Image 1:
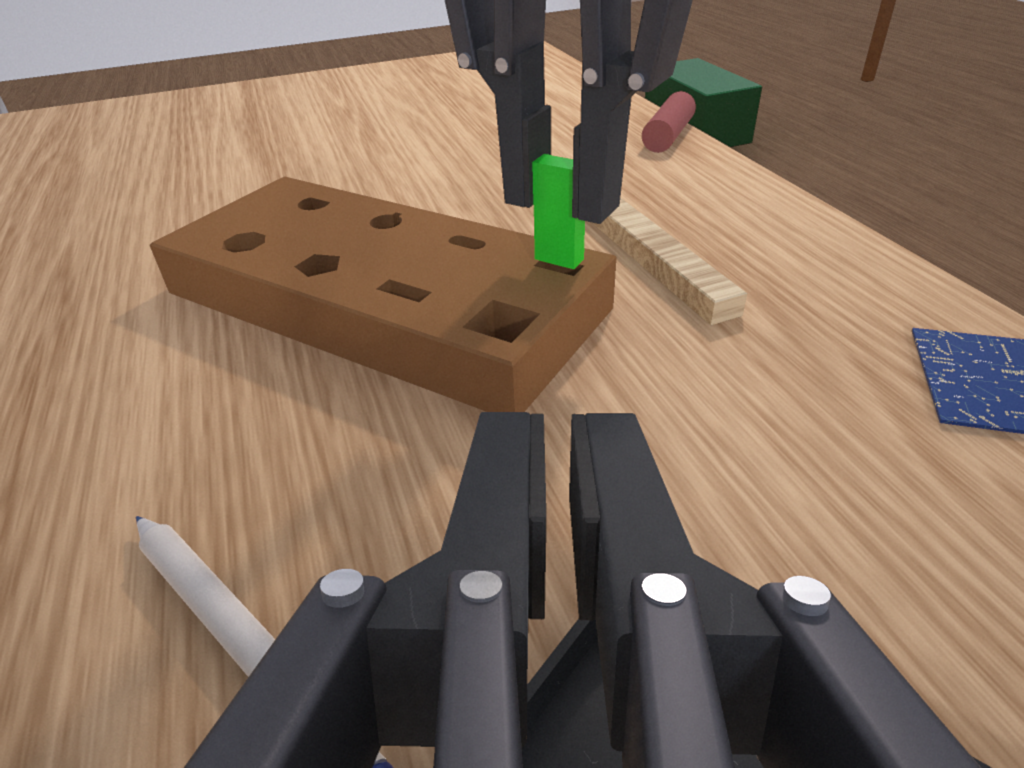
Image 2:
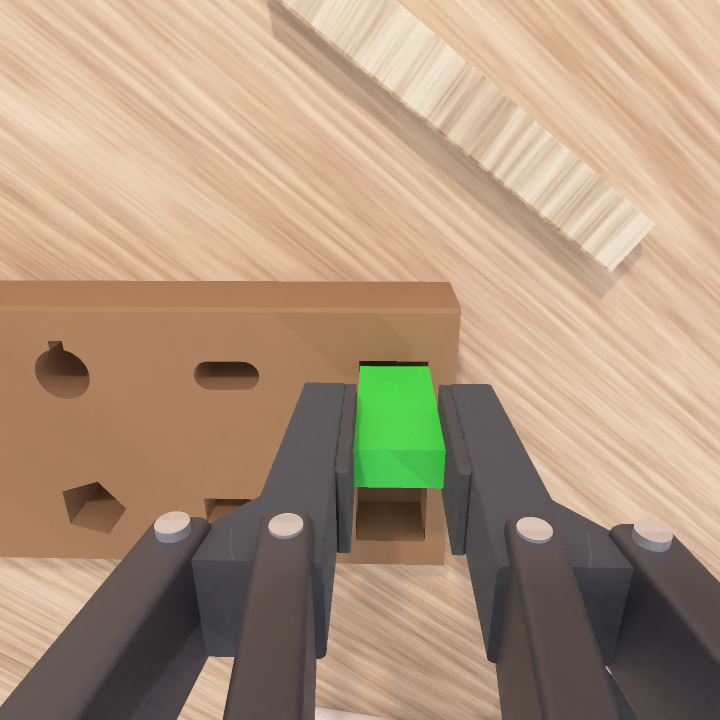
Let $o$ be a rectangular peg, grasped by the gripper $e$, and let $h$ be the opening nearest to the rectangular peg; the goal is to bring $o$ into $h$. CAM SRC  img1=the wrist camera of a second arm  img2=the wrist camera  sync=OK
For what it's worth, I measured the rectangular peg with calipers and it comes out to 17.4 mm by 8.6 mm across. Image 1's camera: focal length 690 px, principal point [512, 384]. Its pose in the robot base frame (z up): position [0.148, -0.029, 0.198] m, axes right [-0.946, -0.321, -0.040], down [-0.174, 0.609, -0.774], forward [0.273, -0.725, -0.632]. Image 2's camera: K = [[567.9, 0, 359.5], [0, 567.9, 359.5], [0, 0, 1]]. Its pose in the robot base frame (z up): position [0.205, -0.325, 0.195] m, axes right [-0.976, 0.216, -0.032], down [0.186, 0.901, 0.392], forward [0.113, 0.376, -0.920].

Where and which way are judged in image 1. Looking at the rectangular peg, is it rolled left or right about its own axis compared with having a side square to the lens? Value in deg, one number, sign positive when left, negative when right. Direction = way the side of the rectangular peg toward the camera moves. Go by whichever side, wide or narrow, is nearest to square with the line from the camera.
28
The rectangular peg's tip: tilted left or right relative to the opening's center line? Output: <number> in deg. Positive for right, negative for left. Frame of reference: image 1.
0
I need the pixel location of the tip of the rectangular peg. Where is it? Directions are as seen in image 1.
[559, 259]
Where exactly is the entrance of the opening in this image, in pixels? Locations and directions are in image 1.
[558, 265]
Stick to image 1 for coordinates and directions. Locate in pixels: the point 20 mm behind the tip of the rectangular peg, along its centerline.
[559, 212]
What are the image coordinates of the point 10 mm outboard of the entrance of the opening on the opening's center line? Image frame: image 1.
[559, 243]
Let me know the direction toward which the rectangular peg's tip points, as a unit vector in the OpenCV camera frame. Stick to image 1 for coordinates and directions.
[0.04, 0.77, 0.63]
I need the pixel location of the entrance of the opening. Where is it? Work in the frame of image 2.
[393, 377]
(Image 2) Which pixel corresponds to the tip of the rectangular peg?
[394, 381]
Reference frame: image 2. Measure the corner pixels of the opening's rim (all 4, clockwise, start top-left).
[359, 360], [428, 361], [427, 393], [359, 392]
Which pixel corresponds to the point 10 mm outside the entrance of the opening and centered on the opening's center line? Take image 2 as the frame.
[394, 394]
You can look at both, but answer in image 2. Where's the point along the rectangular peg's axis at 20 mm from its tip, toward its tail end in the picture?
[396, 419]
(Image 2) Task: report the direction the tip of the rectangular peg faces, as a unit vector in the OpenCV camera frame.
[0.03, -0.39, 0.92]
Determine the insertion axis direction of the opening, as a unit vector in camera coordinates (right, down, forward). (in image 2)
[0.03, -0.39, 0.92]
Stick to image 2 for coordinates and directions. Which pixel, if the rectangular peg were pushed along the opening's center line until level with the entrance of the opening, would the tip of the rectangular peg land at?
[393, 377]
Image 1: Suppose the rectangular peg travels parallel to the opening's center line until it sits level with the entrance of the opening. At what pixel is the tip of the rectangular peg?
[559, 265]
